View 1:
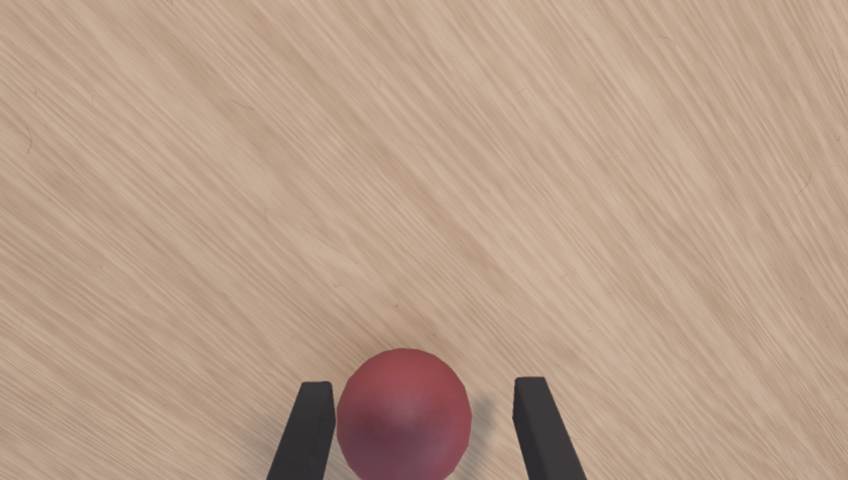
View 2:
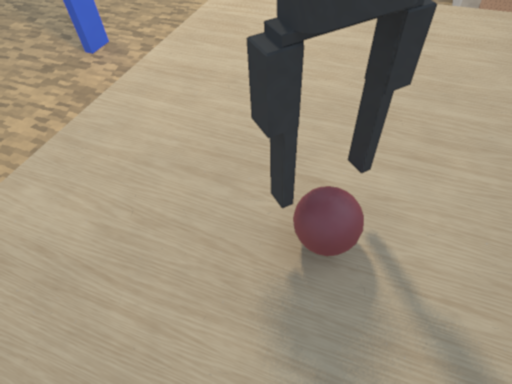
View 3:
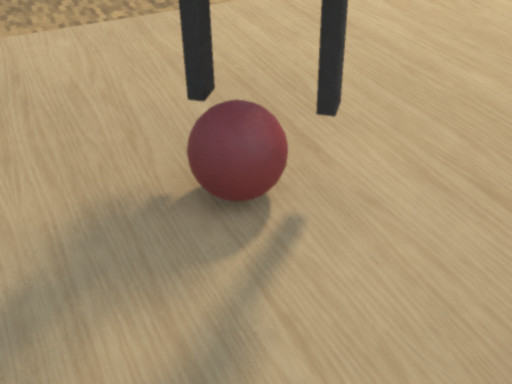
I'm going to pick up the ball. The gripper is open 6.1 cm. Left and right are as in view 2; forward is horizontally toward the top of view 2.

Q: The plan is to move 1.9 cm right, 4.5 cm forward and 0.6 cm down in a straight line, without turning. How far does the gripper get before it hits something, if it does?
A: All the way
